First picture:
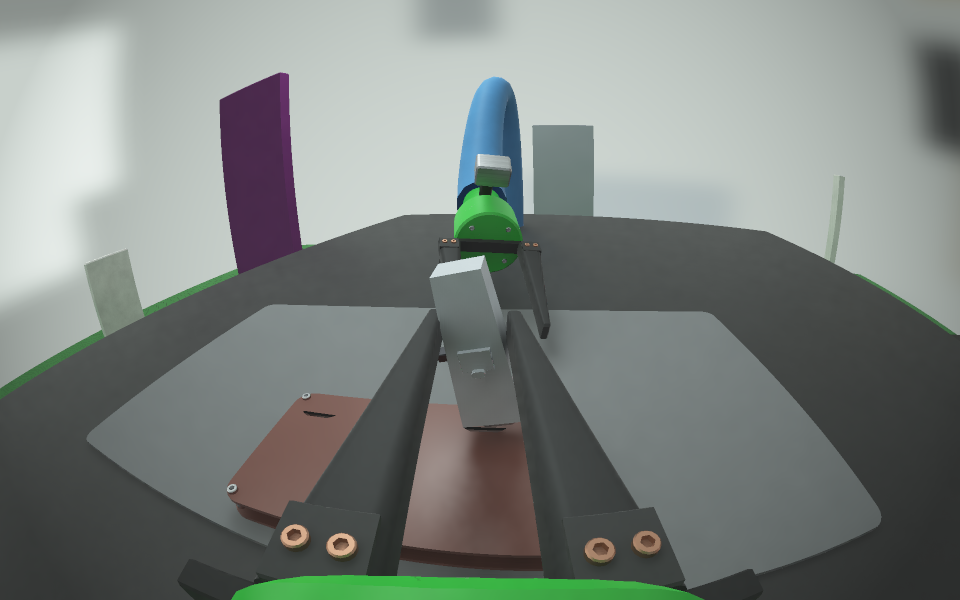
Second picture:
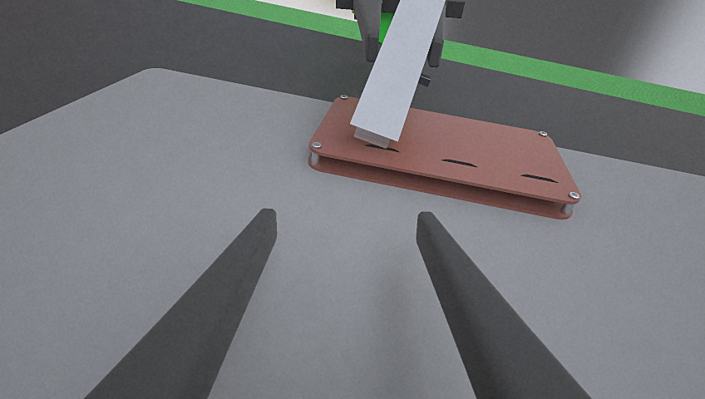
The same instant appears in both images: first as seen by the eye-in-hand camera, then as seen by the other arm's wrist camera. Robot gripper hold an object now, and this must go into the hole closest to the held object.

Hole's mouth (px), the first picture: (484, 429)
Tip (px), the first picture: (499, 424)
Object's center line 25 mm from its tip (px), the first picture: (488, 383)
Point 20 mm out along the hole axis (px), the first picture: (482, 396)
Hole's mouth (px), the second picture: (382, 147)
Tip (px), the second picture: (370, 141)
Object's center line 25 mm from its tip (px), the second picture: (385, 101)
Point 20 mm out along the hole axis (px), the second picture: (387, 115)
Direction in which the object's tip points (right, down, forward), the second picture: [-0.30, 0.79, 0.53]
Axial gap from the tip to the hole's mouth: 2.8 mm
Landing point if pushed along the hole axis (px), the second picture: (369, 146)
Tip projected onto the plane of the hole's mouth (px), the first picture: (499, 428)
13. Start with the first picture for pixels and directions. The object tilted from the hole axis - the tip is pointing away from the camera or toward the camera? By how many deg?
Away, 3°
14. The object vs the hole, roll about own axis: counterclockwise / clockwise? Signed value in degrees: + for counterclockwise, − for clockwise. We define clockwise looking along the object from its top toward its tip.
0
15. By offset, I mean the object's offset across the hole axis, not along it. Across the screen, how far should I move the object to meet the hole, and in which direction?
7.3 mm to the left
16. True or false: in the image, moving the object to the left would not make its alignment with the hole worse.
True
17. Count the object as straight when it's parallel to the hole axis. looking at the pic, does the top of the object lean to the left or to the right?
left
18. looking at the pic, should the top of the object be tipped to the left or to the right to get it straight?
right
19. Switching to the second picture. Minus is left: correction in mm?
7.3 mm
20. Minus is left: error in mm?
-7.3 mm
